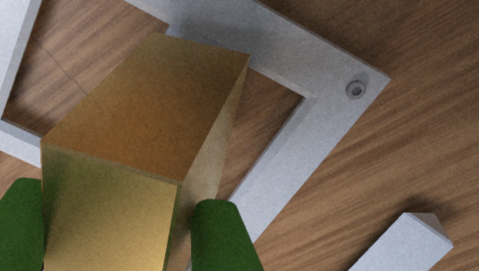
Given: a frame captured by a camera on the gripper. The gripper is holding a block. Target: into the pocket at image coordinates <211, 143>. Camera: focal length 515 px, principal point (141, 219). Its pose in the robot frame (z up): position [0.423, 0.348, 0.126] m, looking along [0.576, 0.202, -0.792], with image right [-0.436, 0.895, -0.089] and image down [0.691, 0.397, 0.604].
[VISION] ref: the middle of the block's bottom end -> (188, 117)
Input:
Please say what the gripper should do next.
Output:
Tilt the block's back end 15° right, pivoting on its leading end. Turn it 20° clockwise, as seen from its back end. Shift the block 0.0053 m right and 0.0134 m away from the camera. Then push it straight in.
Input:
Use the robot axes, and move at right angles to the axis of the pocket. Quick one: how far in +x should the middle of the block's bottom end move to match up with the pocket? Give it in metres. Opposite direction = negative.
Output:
0.0090
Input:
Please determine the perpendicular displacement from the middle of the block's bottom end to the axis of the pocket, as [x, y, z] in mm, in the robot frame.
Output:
[9.0, 11.3, 0.0]
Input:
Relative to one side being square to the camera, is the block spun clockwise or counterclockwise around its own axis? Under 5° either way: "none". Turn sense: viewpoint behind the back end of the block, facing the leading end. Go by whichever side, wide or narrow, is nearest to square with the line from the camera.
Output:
Counterclockwise
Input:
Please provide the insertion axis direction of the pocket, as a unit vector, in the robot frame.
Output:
[0.00, 0.00, -1.00]
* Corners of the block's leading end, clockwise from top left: (155, 34), (247, 55), (215, 189), (140, 167)
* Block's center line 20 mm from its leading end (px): (159, 163)
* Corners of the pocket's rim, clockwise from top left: (204, 45), (307, 100), (216, 222), (127, 181)
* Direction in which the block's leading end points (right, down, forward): [0.34, -0.58, 0.74]
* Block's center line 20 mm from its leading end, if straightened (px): (186, 165)
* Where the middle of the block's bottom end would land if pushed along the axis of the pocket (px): (189, 94)
